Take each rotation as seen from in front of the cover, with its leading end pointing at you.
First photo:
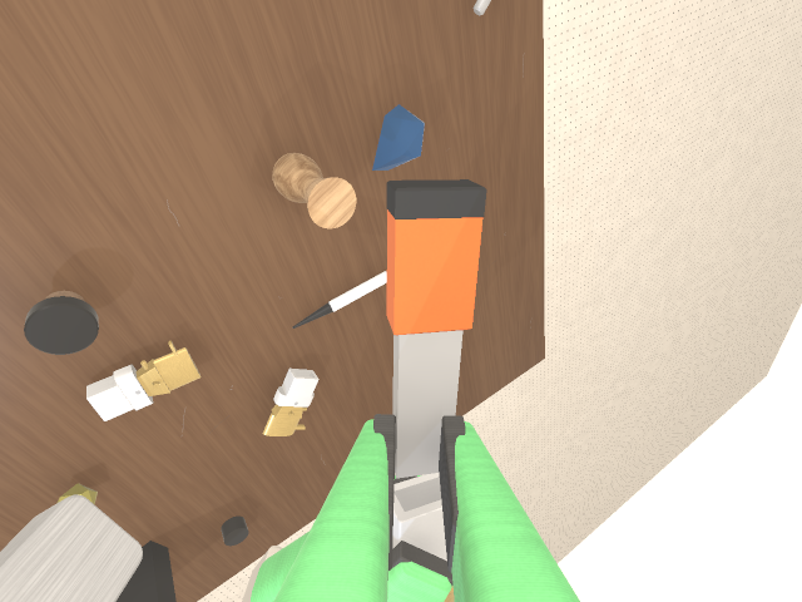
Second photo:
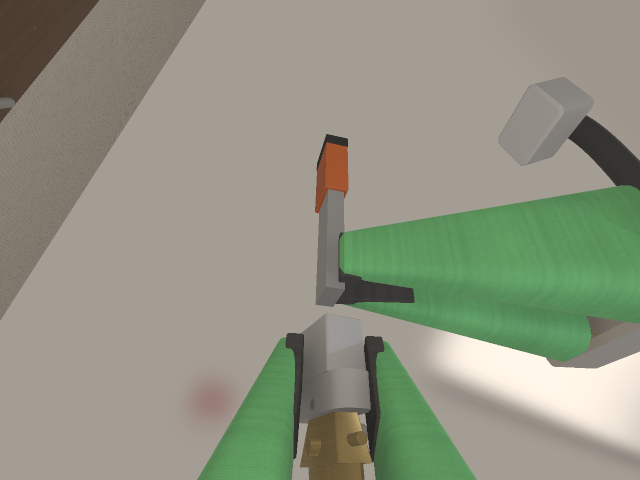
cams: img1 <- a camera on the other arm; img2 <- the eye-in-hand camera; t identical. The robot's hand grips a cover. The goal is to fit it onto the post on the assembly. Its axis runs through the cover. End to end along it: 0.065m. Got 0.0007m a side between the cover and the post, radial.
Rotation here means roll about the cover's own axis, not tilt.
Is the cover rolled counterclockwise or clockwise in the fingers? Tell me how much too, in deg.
counterclockwise, 25.3 deg
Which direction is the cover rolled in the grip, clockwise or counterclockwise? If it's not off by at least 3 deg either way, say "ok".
counterclockwise
